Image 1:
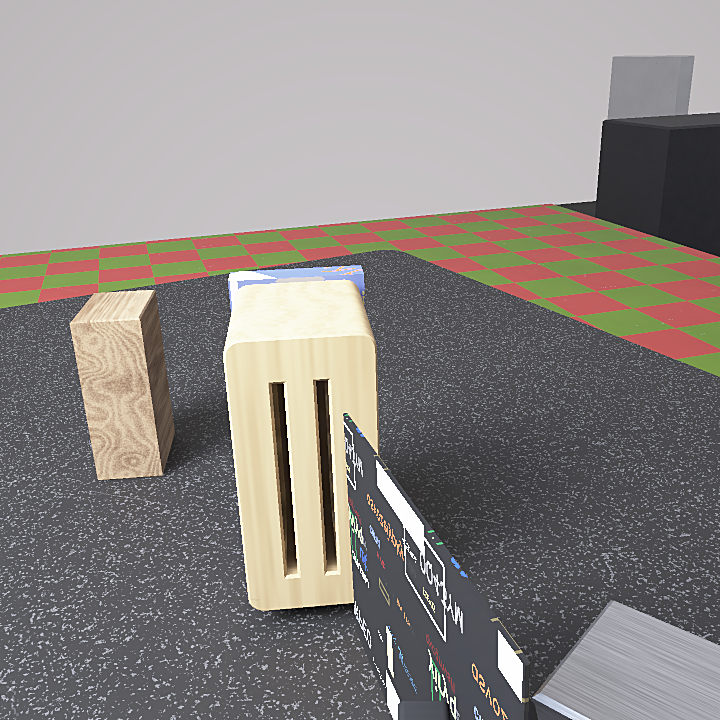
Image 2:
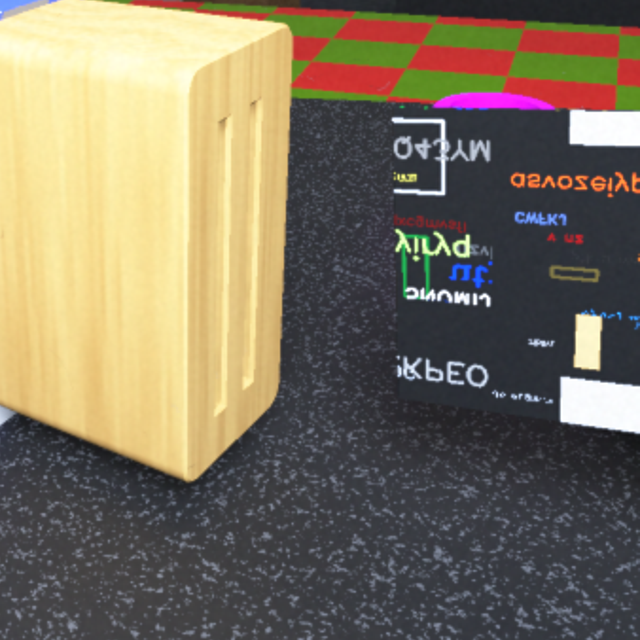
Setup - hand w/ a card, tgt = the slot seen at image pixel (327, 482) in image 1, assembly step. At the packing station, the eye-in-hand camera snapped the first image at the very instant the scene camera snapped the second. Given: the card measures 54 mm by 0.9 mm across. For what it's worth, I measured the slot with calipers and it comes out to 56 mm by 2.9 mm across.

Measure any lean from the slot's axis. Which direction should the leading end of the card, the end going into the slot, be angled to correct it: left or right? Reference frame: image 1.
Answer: right

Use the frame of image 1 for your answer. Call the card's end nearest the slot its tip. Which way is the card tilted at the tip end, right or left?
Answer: Left

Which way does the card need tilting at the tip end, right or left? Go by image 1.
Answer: Right

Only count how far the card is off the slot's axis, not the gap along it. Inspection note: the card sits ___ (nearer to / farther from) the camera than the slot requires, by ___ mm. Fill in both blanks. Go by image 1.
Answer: Nearer to, 2.9 mm

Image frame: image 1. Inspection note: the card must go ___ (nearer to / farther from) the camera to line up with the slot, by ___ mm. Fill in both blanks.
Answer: Farther from, 2.9 mm

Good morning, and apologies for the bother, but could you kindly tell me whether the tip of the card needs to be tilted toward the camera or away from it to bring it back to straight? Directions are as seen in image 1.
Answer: Toward

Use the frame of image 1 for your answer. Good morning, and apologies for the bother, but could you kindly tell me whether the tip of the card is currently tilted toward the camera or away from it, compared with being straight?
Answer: Away

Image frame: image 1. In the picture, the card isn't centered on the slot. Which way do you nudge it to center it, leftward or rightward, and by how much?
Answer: Leftward, 4.4 mm

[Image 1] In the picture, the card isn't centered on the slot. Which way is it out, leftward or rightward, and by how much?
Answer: Rightward, 4.4 mm

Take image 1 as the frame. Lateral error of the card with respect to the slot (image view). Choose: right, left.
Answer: Right
